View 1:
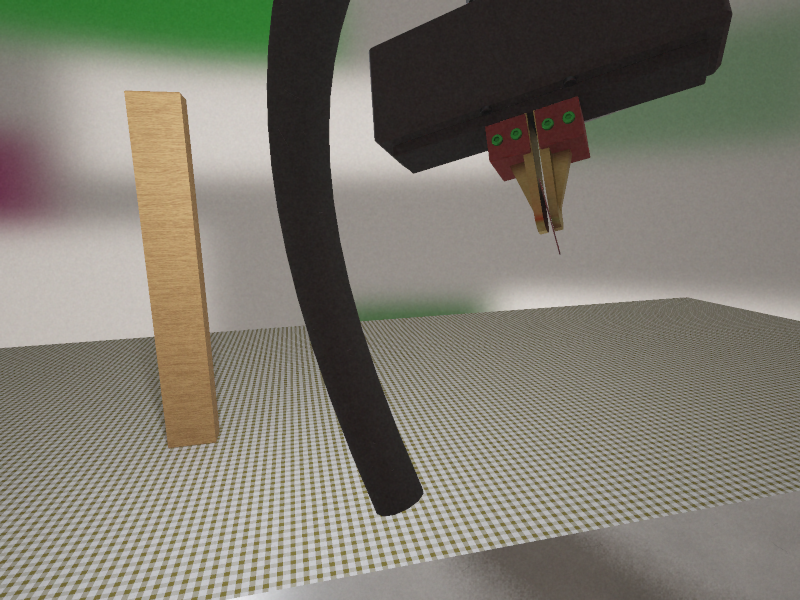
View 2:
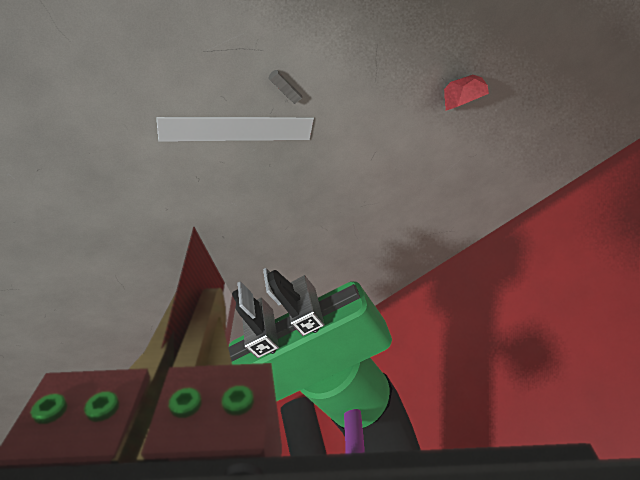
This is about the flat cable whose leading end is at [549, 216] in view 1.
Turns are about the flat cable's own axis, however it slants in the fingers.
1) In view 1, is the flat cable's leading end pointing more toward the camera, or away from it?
toward
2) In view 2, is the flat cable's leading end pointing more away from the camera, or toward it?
away
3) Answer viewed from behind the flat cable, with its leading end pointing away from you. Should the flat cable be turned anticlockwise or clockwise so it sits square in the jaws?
anticlockwise
